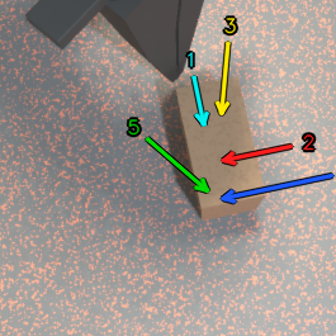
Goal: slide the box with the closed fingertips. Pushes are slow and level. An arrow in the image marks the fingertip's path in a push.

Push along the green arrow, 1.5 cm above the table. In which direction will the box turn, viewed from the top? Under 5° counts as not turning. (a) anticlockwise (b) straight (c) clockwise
a
